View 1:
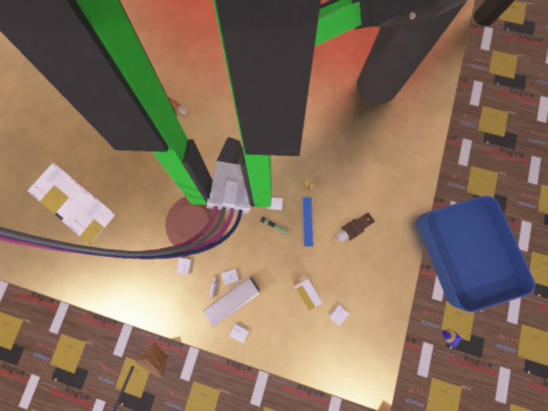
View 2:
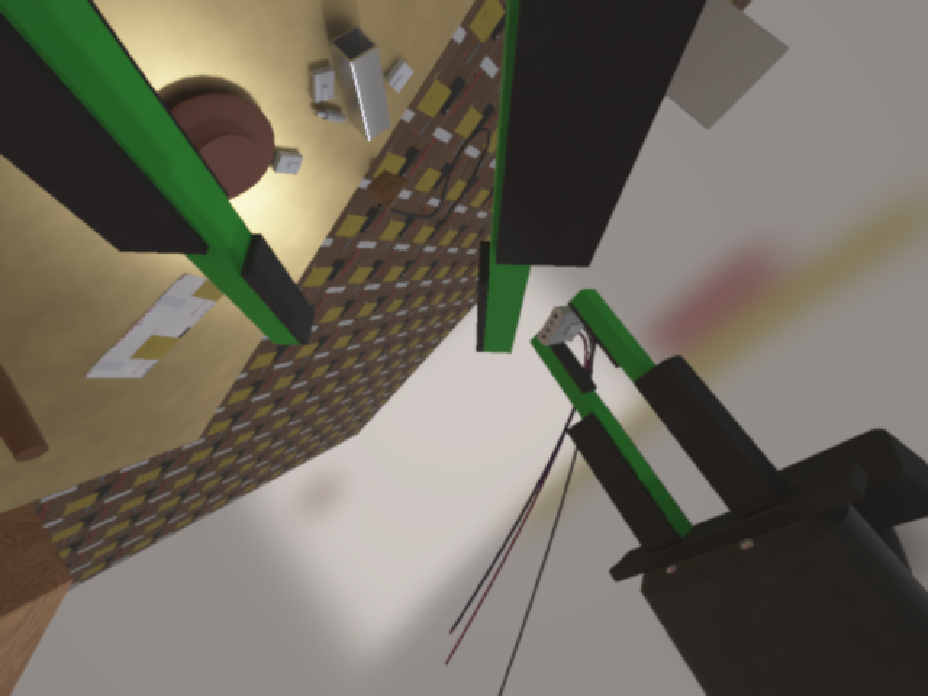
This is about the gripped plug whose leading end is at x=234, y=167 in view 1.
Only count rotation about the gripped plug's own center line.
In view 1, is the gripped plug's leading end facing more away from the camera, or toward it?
away
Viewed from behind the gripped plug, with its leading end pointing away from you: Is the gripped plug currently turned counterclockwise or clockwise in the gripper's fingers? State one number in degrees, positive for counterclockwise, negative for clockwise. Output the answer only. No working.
-15
